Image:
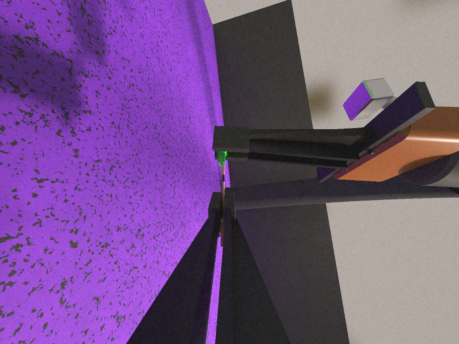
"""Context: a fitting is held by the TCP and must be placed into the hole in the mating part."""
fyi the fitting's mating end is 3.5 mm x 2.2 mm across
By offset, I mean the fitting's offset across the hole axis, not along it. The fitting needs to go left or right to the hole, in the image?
Left
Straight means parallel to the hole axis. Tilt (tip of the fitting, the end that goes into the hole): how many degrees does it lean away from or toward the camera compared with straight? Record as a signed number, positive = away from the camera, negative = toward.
-4°
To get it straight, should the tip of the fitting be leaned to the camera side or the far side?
Lean it 4° to the far side.
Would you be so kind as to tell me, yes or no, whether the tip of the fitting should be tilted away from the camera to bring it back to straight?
Yes
